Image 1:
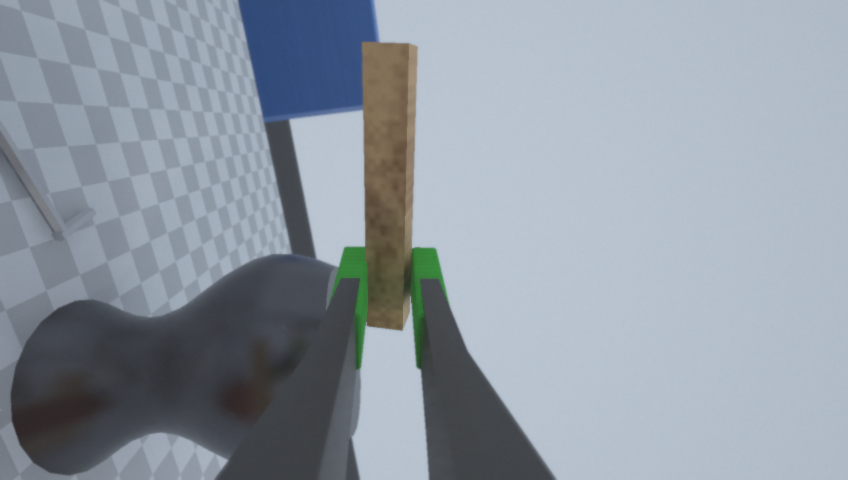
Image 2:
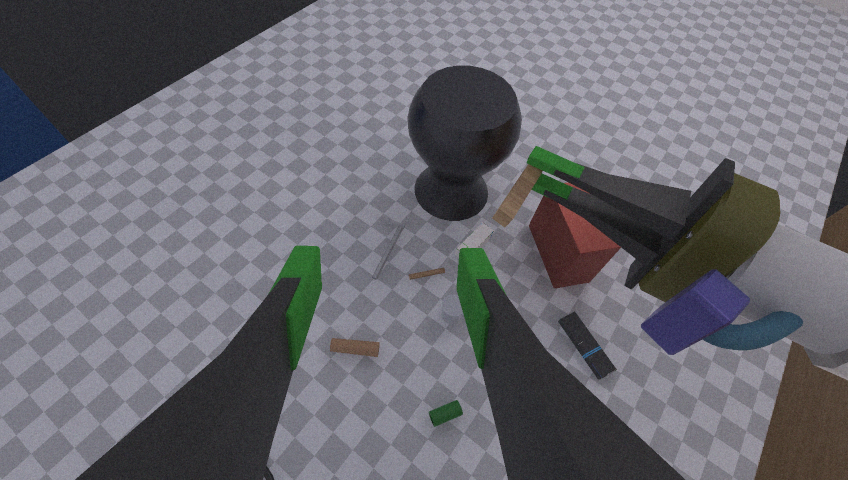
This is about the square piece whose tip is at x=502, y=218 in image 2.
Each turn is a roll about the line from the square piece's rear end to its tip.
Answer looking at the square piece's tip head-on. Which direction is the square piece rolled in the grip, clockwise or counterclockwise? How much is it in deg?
13.4° clockwise
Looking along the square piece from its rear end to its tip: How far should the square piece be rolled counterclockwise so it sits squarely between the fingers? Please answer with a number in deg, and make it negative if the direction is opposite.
-13.4
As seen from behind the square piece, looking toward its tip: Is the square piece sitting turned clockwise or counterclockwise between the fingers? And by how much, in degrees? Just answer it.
13.4° counterclockwise
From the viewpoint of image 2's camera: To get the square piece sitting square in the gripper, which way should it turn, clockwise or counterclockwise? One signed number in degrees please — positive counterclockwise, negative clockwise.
13.4
